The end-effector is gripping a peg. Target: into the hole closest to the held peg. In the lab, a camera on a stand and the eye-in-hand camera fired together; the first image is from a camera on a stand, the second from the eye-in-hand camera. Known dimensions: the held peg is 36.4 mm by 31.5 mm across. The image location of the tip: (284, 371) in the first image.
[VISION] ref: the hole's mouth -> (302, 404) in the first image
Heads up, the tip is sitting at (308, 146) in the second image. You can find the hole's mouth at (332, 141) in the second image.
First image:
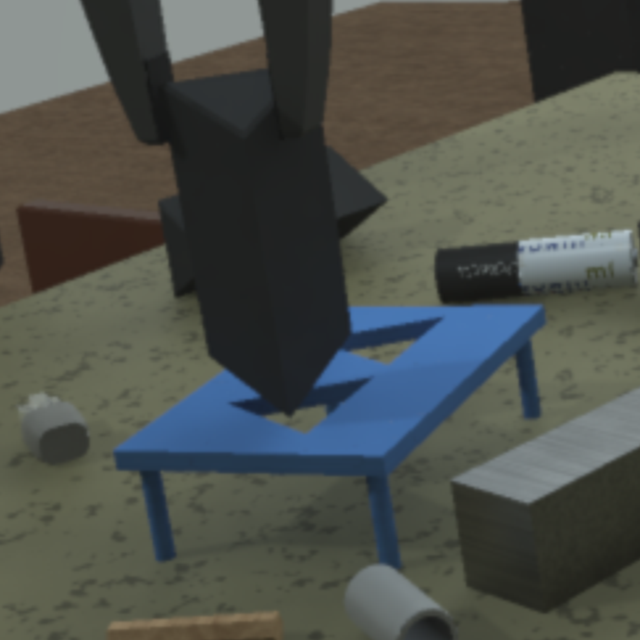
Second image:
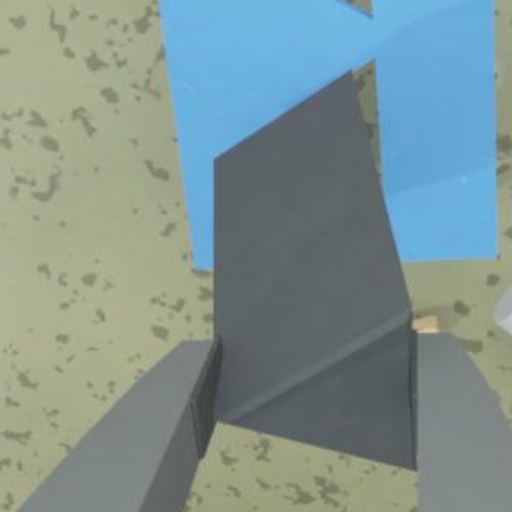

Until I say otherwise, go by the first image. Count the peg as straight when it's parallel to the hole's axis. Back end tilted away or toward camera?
toward
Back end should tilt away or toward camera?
away
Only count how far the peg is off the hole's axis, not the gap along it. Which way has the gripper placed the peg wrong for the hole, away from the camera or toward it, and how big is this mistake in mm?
Away from the camera, 3.7 mm.
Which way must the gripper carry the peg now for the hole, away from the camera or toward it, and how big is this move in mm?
Toward the camera, 3.7 mm.
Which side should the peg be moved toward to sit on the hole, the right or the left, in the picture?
right
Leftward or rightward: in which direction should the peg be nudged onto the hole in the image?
Rightward
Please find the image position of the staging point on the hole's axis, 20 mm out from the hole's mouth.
(289, 327)
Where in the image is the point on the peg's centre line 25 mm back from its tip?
(270, 287)
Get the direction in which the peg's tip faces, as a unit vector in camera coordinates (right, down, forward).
[0.07, 0.87, 0.48]
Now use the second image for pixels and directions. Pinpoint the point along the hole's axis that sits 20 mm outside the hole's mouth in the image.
(324, 169)
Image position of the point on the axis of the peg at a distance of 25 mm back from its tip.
(318, 210)
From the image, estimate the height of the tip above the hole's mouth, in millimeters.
7.9
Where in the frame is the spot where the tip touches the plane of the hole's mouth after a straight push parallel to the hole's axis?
(312, 135)
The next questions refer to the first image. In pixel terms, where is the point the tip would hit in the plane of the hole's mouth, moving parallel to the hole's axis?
(289, 401)
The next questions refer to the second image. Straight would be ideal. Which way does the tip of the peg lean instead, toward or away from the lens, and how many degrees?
Toward the lens, 11°
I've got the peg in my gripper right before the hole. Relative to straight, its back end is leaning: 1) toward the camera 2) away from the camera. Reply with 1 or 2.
2
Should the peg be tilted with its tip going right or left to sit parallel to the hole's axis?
right
